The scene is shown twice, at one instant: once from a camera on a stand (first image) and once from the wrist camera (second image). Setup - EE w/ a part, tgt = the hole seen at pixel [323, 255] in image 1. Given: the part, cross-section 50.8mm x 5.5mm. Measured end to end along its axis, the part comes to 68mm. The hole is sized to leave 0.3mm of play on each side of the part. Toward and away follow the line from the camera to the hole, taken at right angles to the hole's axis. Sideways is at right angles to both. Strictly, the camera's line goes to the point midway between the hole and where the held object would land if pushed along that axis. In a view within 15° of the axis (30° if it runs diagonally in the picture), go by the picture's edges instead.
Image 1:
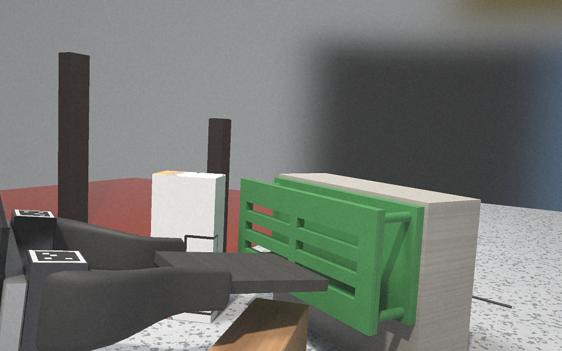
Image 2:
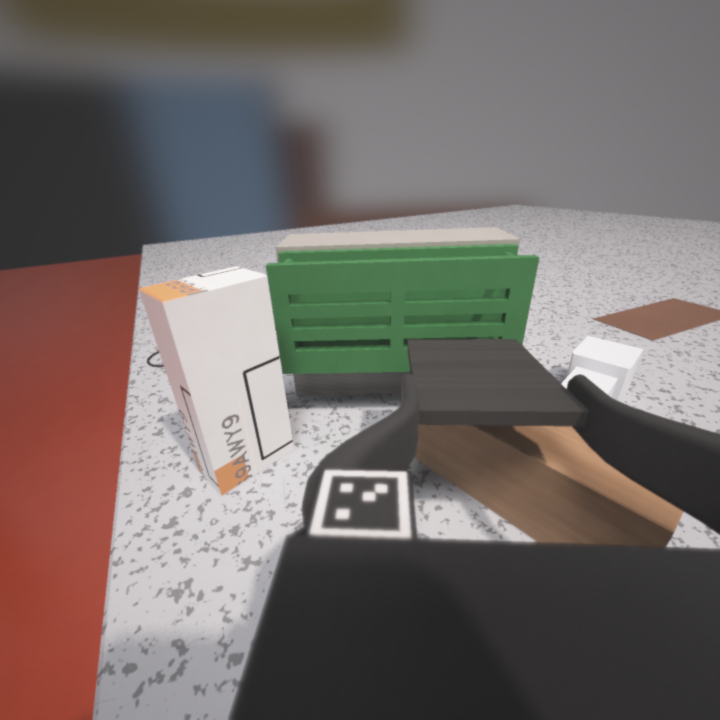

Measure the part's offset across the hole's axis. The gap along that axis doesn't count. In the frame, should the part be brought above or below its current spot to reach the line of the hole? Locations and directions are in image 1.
Above
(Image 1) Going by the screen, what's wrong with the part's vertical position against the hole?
It's low
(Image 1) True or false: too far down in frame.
True
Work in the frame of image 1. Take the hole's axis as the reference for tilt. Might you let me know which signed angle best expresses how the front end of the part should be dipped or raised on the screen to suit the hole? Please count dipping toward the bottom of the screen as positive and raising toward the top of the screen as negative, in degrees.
-7°
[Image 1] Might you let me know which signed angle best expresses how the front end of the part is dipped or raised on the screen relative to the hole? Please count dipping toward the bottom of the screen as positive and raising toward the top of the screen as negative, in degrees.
+7°
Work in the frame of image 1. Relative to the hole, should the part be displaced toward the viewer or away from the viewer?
Toward the viewer
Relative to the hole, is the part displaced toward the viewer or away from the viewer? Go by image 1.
Away from the viewer
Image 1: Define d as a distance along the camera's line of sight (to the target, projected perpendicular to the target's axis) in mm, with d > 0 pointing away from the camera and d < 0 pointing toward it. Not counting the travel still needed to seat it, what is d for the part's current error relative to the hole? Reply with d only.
2
